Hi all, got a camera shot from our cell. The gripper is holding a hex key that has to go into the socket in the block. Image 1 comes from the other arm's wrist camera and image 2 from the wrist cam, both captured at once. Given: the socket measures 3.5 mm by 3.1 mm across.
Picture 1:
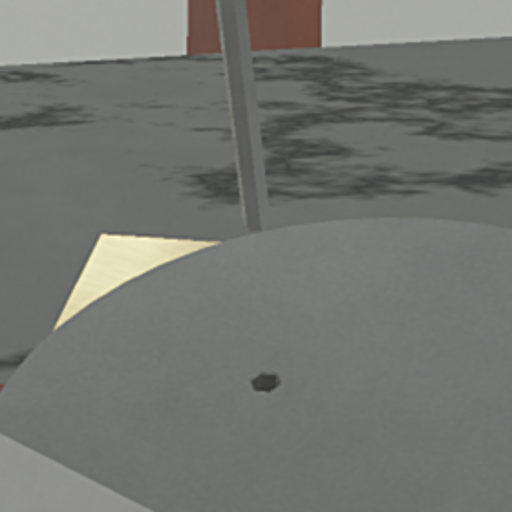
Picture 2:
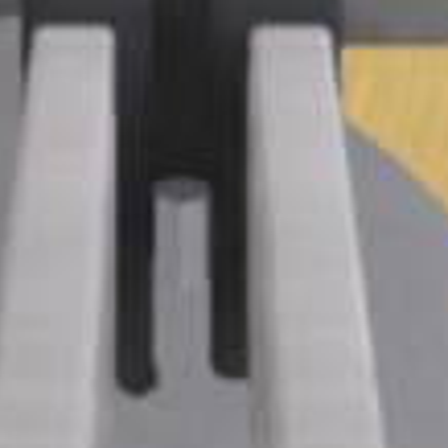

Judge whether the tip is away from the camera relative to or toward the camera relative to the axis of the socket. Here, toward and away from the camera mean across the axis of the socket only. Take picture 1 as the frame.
Away
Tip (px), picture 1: [257, 225]
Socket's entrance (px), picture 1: [265, 381]
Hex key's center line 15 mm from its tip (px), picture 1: [243, 112]
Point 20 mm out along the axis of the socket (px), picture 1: [248, 245]
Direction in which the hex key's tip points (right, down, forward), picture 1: [0.24, 0.80, 0.55]
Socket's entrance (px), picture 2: [136, 375]
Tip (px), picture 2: [181, 272]
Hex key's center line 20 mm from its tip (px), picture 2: [181, 149]
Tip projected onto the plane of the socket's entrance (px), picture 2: [181, 378]
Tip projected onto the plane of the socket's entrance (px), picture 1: [274, 362]
